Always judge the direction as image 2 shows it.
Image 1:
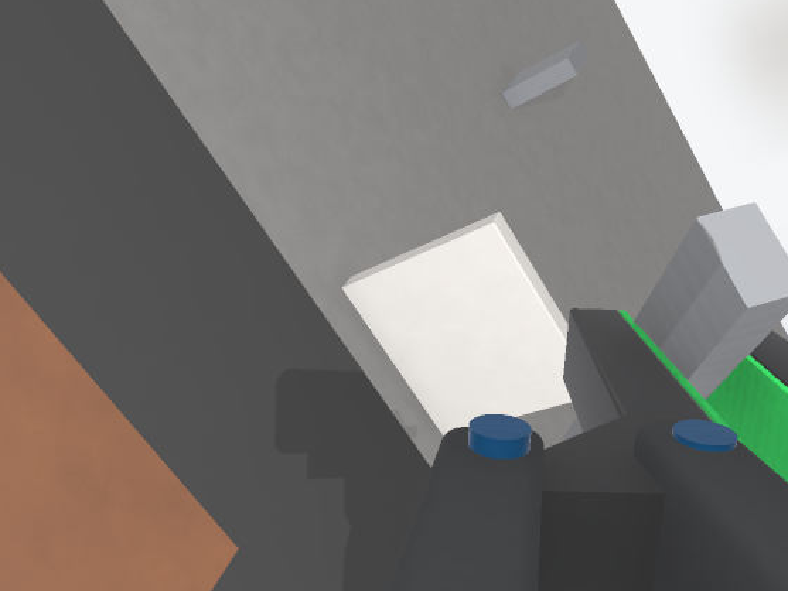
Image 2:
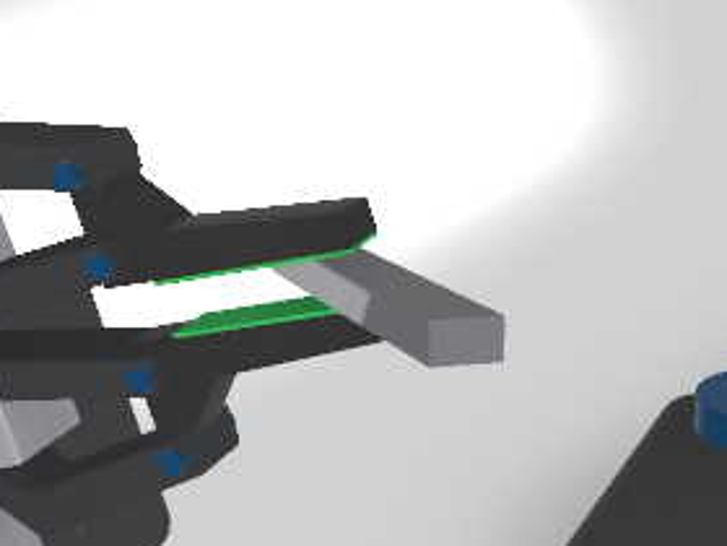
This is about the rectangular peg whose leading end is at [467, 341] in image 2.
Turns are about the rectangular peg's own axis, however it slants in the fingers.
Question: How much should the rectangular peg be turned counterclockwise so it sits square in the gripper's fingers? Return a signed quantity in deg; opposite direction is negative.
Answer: 19

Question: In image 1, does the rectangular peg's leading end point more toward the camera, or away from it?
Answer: away
